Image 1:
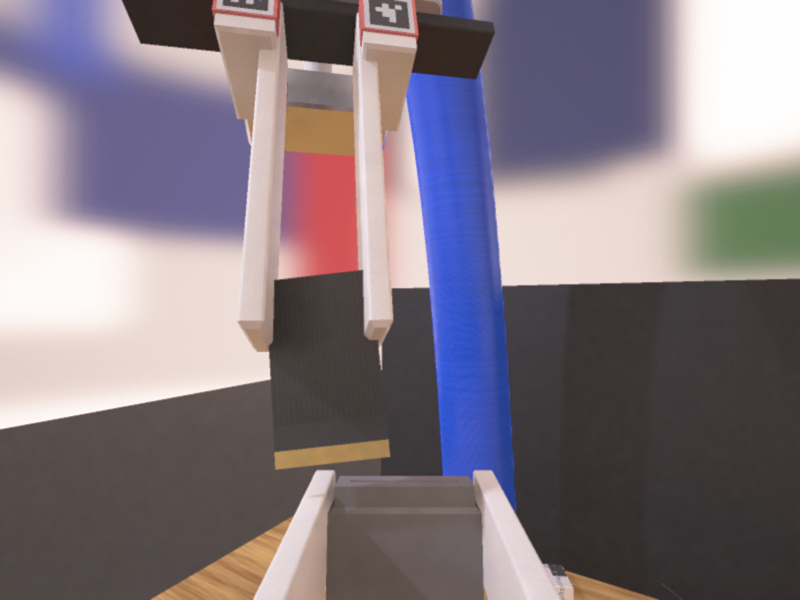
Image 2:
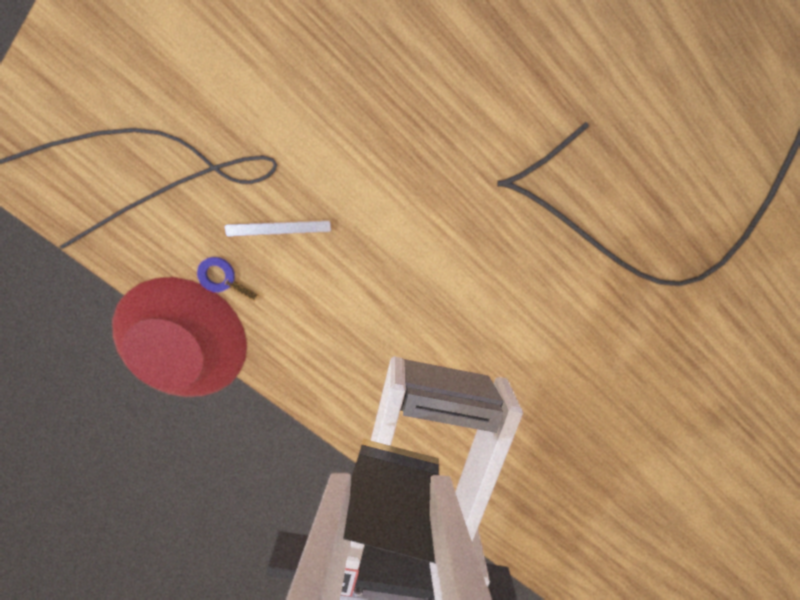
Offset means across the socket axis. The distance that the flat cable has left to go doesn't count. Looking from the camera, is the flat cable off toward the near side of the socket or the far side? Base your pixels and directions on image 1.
Near side
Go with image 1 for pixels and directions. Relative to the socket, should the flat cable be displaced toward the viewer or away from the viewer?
Away from the viewer
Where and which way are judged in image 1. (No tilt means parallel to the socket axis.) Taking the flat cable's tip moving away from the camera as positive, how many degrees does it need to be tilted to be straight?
3°
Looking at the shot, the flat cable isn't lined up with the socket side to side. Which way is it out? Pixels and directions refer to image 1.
Left
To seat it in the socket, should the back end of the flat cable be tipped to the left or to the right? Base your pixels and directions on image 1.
right
